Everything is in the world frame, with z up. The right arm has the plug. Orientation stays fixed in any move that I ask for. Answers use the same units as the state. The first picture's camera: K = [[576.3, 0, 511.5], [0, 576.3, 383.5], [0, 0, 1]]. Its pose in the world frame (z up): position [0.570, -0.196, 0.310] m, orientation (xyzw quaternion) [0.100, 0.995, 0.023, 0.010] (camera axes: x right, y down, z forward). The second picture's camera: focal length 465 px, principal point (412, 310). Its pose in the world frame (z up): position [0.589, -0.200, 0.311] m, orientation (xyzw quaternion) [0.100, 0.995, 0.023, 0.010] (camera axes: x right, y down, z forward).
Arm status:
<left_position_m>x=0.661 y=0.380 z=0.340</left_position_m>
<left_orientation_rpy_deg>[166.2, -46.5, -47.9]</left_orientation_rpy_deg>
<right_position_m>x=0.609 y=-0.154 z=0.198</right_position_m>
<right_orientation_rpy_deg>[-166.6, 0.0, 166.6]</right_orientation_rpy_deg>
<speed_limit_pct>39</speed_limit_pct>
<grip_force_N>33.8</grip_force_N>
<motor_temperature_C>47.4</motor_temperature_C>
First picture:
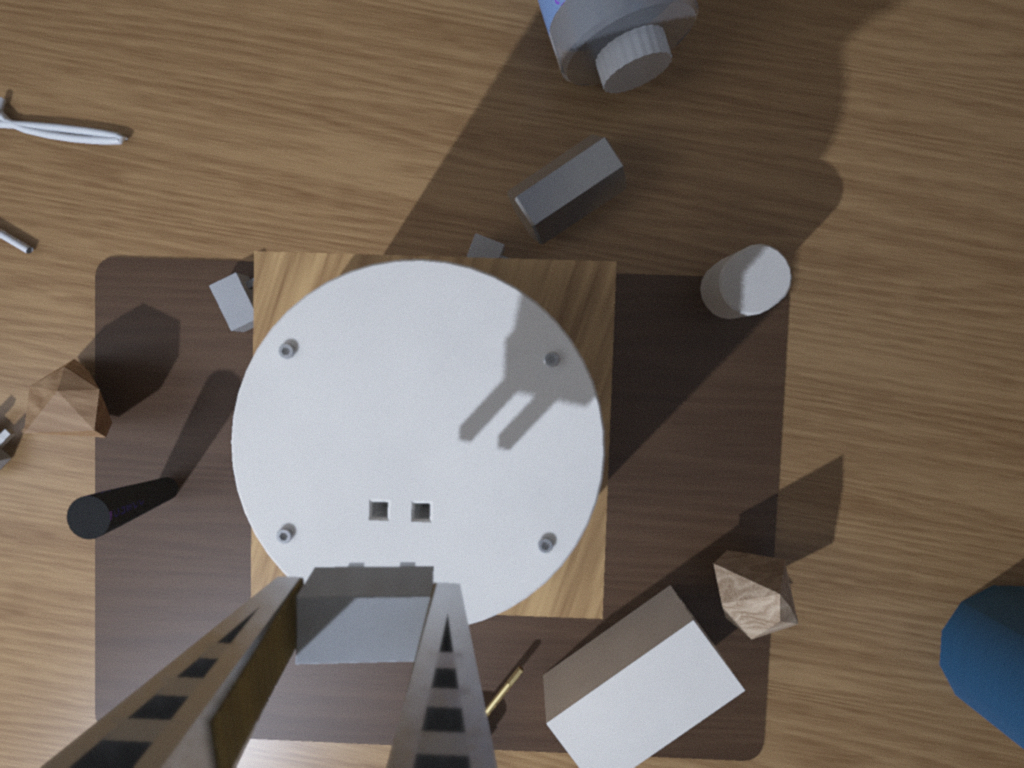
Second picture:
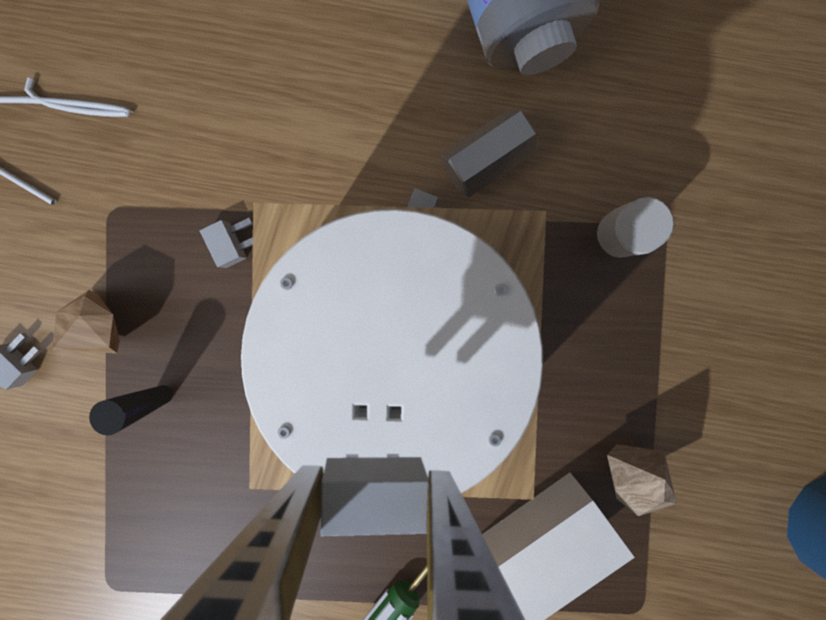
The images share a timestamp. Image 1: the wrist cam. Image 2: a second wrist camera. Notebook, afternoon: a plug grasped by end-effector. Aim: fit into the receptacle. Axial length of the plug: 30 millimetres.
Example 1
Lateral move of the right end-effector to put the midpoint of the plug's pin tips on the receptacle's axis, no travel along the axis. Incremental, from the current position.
x=-0.001 y=-0.008 z=0.000
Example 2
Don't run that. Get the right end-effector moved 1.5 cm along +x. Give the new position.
x=0.624 y=-0.154 z=0.198
